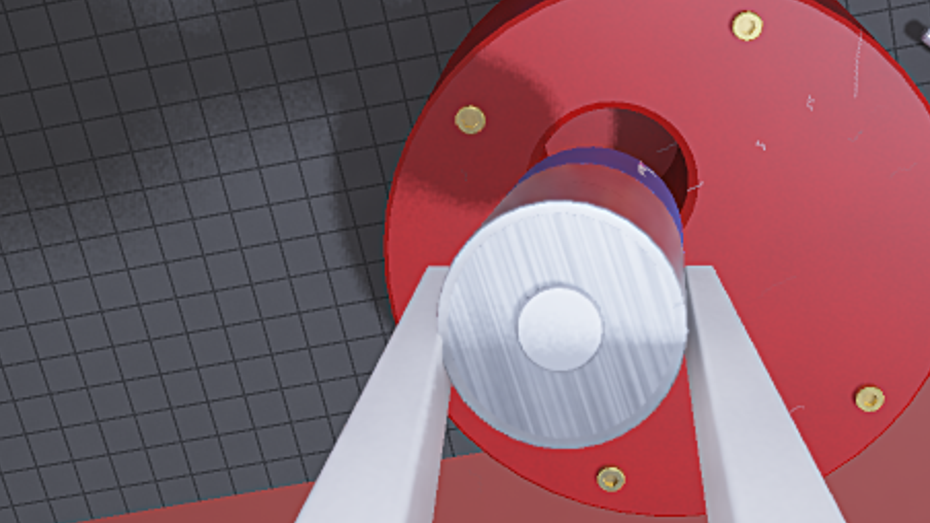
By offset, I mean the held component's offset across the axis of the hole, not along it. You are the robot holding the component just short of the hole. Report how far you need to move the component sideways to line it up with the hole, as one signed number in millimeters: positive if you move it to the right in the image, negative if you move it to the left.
+3.2 mm

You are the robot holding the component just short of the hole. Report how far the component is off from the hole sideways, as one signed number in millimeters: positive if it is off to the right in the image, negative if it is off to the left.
-3.2 mm

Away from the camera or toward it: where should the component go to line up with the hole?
Away from it

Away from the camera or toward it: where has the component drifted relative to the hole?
Toward it

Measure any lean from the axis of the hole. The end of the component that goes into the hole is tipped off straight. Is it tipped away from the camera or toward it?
away

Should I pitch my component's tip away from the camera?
No.

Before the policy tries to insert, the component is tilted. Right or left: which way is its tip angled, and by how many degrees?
Right, 3 degrees
